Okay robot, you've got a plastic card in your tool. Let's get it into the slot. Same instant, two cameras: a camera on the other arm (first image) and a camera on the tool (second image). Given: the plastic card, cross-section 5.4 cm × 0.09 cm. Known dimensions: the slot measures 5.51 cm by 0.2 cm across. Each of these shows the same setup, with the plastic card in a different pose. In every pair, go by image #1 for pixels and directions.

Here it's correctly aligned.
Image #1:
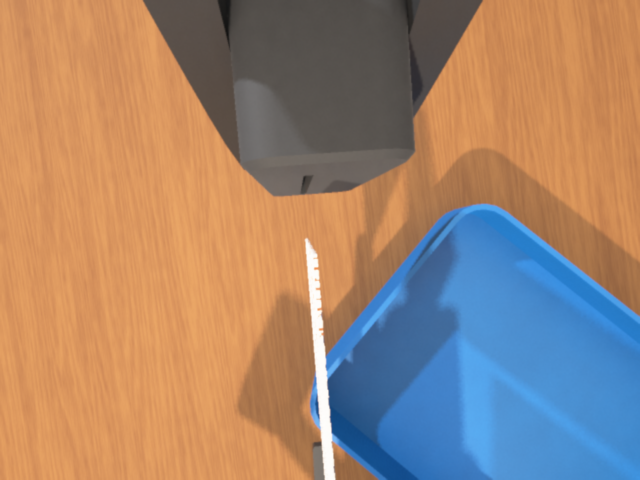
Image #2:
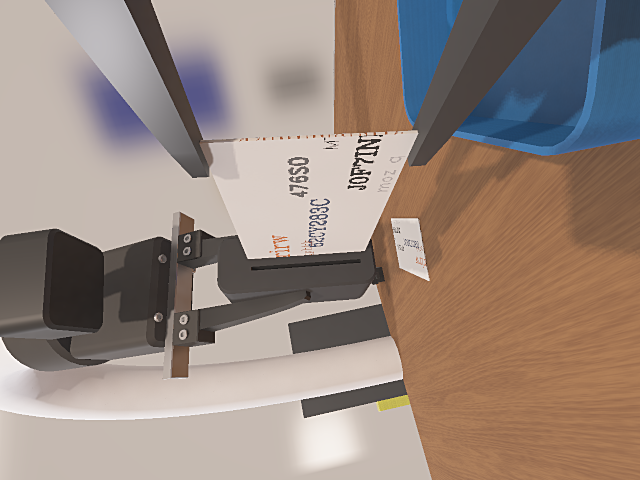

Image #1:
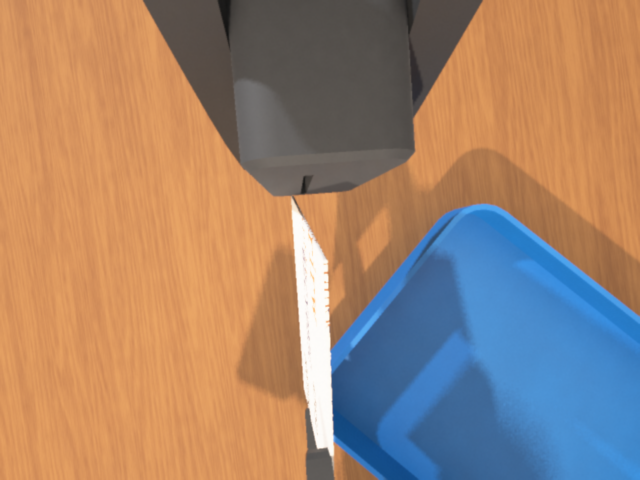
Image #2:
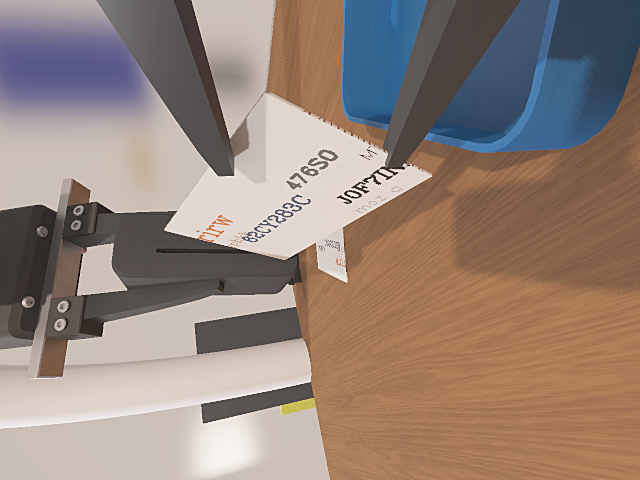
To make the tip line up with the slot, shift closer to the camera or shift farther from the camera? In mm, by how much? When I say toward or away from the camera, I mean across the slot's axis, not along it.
2.4 mm closer
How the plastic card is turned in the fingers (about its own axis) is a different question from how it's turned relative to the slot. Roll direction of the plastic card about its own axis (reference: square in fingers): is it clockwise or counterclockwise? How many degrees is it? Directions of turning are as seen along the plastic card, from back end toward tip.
7° clockwise
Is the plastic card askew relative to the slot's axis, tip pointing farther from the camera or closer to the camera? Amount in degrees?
19° closer
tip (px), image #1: [304, 220]
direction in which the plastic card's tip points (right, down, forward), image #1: [-0.04, -0.93, -0.38]

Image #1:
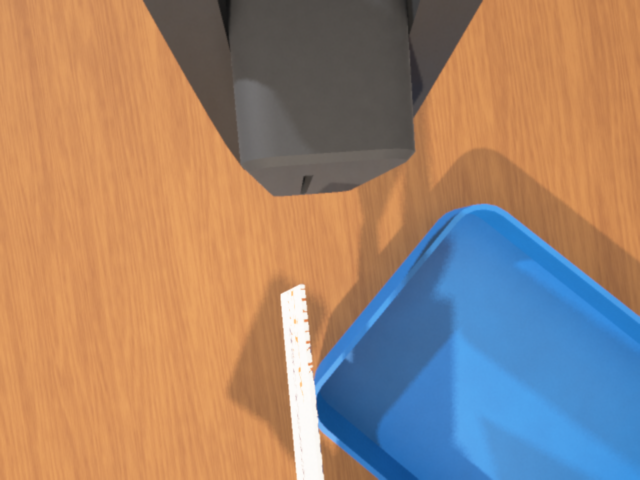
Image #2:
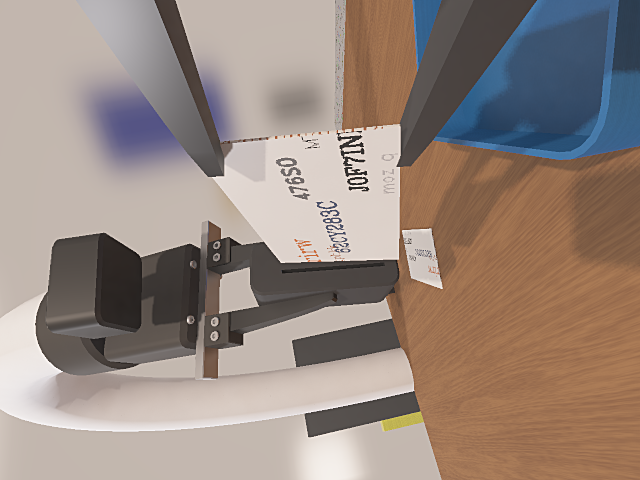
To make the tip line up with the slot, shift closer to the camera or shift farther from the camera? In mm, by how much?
0.7 mm farther
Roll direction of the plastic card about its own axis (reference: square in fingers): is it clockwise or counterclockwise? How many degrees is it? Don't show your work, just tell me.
8° clockwise
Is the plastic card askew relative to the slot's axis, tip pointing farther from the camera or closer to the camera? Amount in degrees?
13° farther
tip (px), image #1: [289, 290]
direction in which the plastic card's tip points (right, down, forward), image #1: [-0.11, -0.98, 0.16]
